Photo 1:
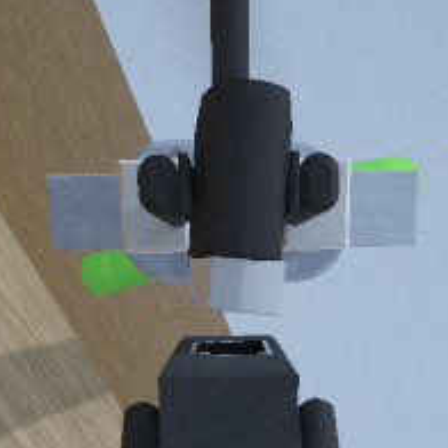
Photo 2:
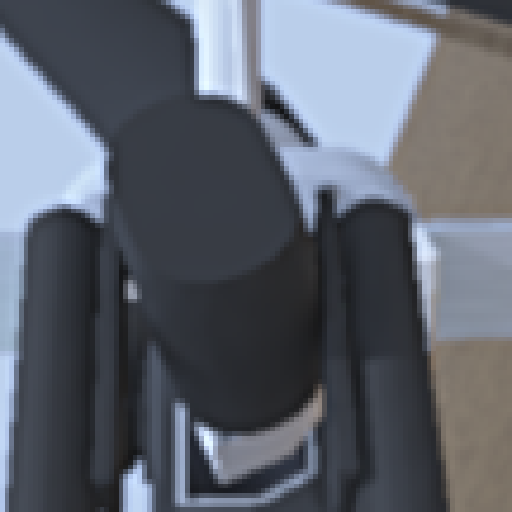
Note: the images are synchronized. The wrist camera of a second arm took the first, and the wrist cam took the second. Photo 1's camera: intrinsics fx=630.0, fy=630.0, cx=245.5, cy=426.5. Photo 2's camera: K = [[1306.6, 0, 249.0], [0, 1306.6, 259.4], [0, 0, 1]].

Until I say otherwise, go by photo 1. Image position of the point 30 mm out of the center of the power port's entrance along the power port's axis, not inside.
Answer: (227, 198)
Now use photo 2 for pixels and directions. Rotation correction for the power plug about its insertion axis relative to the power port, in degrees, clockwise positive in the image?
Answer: +20
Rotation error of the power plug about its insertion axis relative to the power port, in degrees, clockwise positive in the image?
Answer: -20
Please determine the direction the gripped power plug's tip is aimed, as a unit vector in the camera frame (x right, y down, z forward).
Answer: [0.09, 0.51, 0.85]
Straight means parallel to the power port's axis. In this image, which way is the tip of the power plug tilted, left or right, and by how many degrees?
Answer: Right, 5 degrees
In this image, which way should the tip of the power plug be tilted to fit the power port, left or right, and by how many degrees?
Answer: Left, 5 degrees
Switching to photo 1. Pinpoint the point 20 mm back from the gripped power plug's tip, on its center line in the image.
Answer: (236, 211)
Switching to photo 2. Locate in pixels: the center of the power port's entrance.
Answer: (244, 415)
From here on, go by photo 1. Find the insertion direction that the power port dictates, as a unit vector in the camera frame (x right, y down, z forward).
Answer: [0.02, 0.97, 0.25]
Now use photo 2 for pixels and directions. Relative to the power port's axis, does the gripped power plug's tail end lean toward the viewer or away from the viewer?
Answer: toward
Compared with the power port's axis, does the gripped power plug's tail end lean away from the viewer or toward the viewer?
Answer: toward
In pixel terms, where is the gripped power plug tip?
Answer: (244, 384)
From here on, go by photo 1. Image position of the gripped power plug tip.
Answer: (229, 310)
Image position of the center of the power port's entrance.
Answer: (230, 347)
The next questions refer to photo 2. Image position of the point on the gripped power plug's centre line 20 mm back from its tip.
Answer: (226, 301)
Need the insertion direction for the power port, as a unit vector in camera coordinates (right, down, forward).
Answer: [0.00, 0.56, 0.83]
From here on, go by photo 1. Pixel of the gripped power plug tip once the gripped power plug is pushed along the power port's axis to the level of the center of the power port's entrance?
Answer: (230, 347)
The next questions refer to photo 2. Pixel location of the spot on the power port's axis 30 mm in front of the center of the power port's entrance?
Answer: (244, 280)
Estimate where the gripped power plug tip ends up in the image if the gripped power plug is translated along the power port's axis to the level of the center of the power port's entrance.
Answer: (244, 414)
